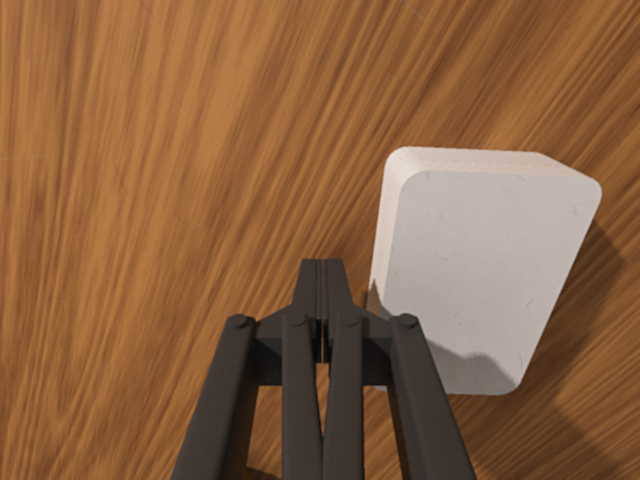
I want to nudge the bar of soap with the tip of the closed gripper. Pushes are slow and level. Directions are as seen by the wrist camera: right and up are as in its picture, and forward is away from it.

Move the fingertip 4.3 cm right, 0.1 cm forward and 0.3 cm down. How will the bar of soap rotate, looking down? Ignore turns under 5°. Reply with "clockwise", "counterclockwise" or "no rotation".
no rotation

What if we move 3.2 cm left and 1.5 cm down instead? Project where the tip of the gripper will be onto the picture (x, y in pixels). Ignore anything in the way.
[233, 321]

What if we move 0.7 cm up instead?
[322, 259]
